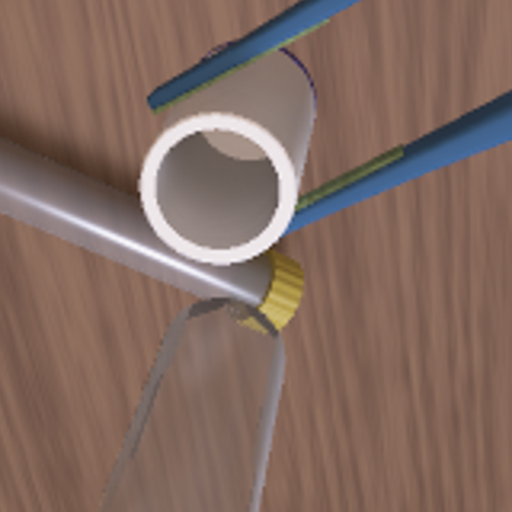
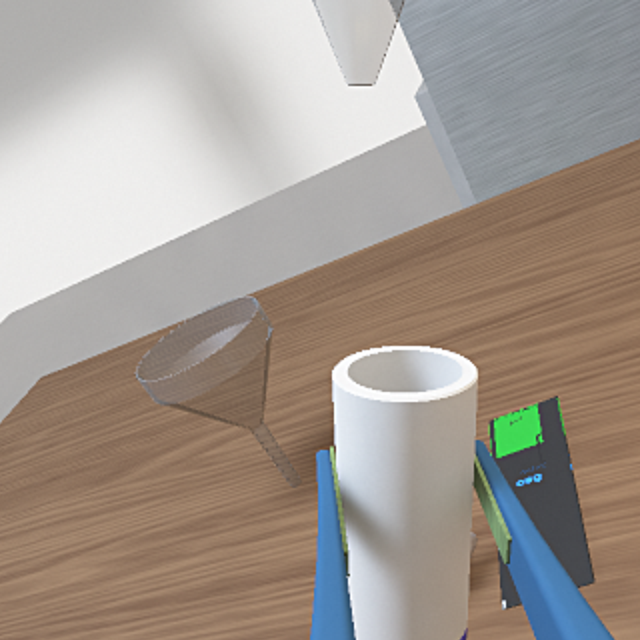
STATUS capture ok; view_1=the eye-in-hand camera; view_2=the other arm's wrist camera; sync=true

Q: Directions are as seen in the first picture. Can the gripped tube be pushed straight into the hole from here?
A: Not yet. Move the gripped tube 0.75 cm to the left. Then slide it straight in.
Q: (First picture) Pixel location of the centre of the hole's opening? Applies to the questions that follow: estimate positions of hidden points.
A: [217, 189]
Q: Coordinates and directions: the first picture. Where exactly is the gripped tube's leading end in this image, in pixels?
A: [234, 316]
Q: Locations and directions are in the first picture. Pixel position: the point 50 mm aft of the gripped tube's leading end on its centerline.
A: [181, 504]
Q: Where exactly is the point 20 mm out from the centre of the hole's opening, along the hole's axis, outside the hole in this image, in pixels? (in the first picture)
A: [201, 232]
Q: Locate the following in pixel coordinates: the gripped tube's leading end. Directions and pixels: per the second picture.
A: [361, 84]
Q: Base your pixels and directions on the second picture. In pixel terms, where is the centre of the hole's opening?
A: [405, 370]
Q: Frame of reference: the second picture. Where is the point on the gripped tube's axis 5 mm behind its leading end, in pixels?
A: [360, 41]
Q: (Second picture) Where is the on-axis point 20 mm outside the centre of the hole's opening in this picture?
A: [404, 243]
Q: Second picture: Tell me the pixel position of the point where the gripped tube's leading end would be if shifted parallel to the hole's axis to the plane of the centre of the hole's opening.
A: [368, 382]
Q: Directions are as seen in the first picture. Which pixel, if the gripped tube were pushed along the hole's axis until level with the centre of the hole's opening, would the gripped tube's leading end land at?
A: [263, 213]
